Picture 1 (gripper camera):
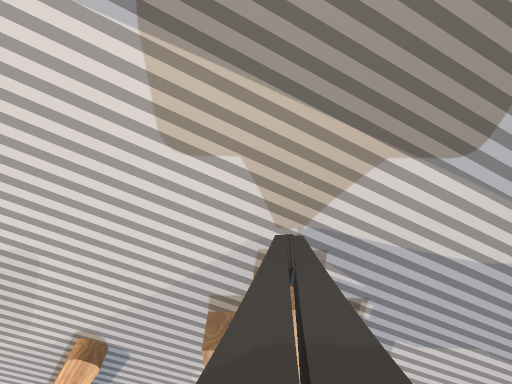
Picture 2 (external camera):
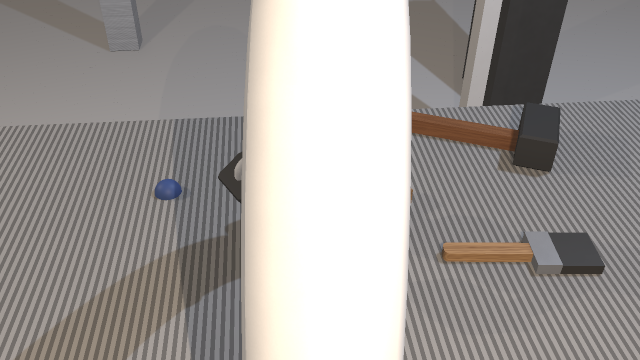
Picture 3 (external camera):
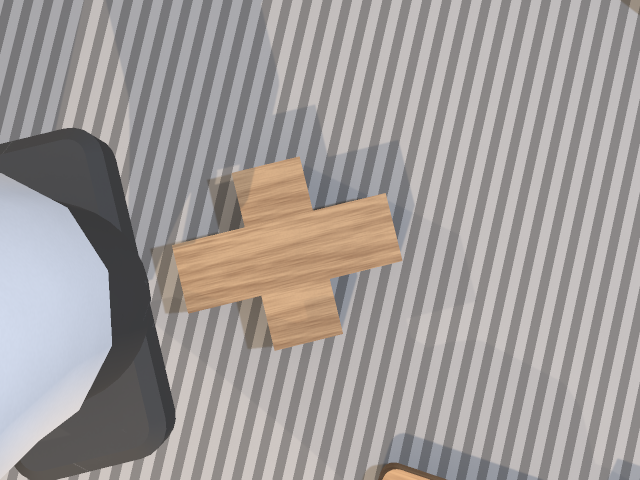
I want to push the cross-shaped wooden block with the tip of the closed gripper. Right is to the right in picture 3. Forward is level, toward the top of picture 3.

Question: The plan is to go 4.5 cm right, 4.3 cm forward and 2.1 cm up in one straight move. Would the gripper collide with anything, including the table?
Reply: Yes.
